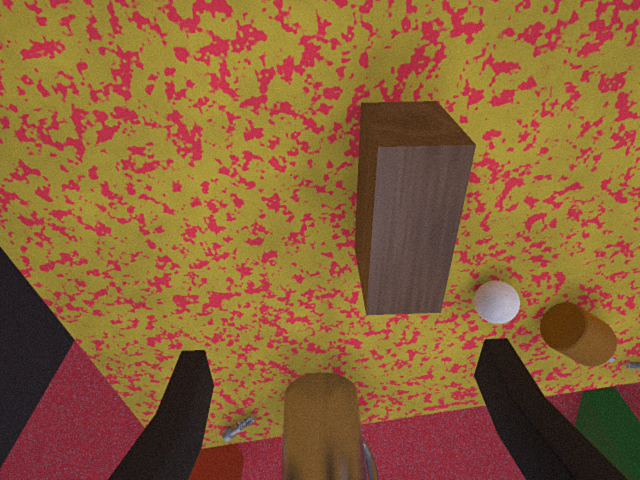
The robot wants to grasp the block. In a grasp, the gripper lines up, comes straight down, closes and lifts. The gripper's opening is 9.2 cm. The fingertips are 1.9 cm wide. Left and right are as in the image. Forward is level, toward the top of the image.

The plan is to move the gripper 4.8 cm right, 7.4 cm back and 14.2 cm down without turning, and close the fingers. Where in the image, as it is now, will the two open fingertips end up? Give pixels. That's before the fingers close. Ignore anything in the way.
(327, 271) and (454, 267)

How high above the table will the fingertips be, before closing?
2.1 cm

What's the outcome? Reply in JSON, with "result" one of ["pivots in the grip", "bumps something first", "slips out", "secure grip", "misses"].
{"result": "secure grip"}
